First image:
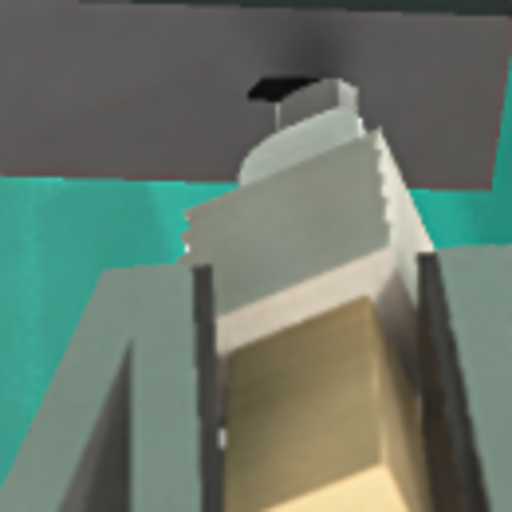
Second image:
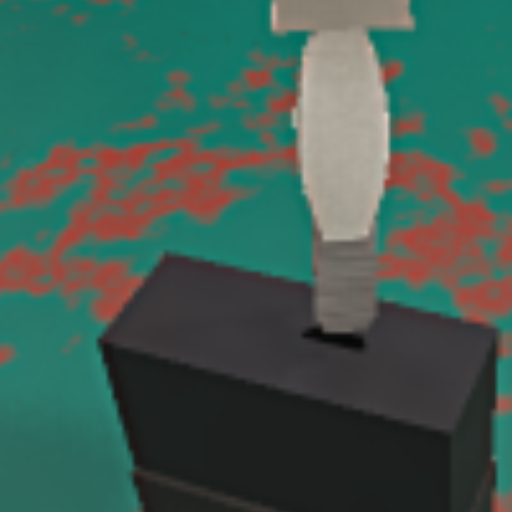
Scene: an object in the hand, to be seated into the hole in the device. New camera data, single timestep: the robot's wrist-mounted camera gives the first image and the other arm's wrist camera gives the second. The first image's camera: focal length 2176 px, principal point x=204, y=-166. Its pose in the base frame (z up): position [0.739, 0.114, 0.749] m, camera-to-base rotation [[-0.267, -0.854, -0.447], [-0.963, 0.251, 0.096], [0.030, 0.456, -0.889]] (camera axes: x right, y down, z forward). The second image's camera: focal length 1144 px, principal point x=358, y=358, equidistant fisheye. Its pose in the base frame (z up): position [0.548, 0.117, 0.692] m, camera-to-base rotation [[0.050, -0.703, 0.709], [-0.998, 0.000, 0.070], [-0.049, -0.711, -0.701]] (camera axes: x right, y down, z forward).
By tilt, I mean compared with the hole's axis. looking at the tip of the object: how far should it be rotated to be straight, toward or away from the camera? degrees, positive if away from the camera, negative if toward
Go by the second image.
+17°

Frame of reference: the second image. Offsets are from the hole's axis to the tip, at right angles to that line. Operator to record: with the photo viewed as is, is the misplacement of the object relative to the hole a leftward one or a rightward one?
Rightward

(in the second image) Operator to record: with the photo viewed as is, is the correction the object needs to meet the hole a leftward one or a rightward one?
Leftward

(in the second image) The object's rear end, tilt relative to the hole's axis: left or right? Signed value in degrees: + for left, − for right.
-3

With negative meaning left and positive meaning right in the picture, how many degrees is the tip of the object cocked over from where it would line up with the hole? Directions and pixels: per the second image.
-3°

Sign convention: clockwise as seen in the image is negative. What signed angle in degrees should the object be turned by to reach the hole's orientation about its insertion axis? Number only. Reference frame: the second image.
-28

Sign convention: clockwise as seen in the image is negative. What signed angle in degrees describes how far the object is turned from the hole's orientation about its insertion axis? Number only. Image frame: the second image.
28

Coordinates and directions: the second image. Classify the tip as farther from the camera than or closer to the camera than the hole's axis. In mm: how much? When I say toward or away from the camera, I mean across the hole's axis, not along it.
0.0 mm
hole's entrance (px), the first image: x=296, y=89
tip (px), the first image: x=311, y=91
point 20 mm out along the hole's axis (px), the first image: x=314, y=245
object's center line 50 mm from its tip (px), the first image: x=322, y=346
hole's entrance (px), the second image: x=335, y=337
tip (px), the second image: x=346, y=329
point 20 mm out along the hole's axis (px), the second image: x=323, y=194
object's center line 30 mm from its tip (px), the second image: x=340, y=66
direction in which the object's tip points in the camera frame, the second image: [0.02, 0.89, 0.46]
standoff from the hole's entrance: 1.0 mm
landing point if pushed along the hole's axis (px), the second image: x=346, y=336
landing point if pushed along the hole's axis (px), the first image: x=310, y=84
